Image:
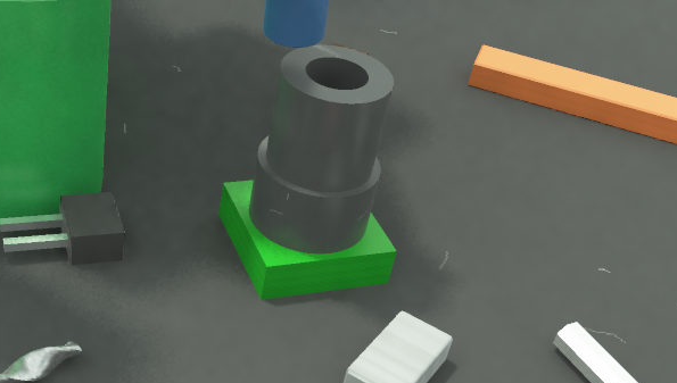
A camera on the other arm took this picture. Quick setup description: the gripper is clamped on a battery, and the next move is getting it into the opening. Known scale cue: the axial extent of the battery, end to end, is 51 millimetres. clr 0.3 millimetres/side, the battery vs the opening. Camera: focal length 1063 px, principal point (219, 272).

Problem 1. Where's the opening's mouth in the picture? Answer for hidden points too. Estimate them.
(337, 73)
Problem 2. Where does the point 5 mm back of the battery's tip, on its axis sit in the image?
(295, 13)
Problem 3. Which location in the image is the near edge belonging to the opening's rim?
(334, 88)
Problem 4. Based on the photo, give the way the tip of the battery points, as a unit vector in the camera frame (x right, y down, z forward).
[-0.06, 0.72, 0.69]
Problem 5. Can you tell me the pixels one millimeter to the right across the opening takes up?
4.3
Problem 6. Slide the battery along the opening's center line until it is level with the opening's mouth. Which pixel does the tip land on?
(289, 54)
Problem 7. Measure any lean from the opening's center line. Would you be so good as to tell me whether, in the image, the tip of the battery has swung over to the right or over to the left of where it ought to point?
It has swung 2° over to the right.
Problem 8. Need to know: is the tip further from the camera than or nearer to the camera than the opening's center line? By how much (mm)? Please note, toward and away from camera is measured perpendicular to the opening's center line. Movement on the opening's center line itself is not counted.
5 mm further
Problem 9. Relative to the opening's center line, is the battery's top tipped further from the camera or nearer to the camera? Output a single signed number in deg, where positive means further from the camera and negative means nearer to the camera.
-4
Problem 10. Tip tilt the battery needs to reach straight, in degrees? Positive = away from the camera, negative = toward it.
-4°
